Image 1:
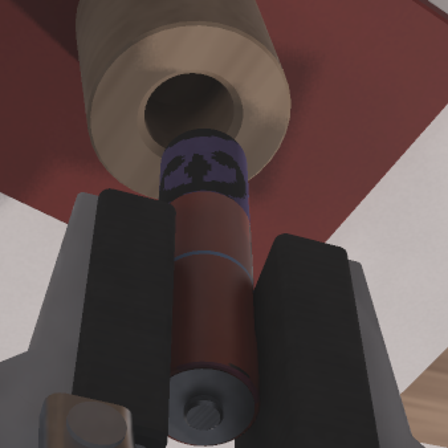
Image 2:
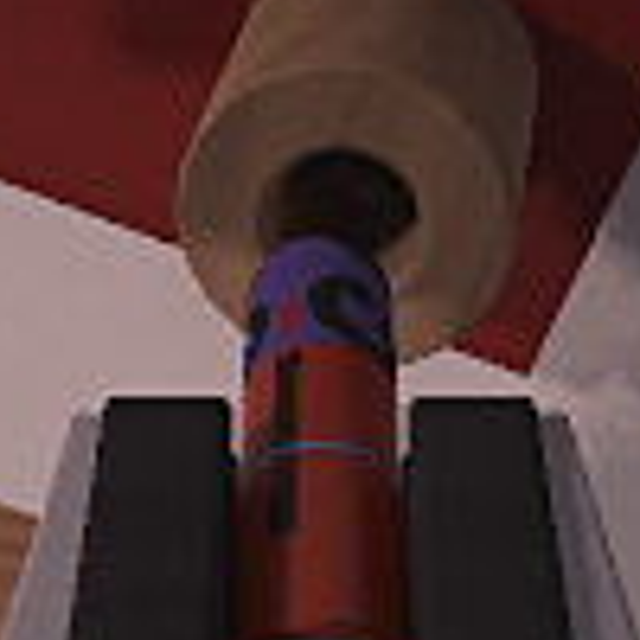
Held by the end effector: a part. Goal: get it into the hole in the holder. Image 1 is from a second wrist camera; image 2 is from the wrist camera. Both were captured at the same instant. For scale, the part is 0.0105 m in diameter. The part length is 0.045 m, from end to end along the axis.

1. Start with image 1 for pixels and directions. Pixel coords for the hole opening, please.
[190, 117]
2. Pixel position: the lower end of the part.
[203, 165]
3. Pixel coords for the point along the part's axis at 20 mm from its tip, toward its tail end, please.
[203, 259]
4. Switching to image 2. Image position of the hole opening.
[343, 226]
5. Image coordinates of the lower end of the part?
[319, 299]
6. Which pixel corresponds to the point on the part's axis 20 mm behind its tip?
[319, 455]
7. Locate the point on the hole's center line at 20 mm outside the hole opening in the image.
[303, 362]
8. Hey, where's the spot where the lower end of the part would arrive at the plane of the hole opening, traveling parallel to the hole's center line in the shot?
[341, 227]
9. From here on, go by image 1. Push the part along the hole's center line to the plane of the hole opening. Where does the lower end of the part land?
[191, 118]
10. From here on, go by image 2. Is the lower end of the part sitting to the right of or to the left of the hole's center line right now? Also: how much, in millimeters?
0.2 mm left
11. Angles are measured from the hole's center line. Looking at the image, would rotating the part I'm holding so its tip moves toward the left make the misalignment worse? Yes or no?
Yes
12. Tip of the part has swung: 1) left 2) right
1
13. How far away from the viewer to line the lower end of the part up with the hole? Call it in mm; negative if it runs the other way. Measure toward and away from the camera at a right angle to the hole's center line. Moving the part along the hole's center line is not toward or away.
-0.1
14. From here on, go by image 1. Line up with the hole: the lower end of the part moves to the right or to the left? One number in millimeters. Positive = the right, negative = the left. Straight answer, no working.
-0.2
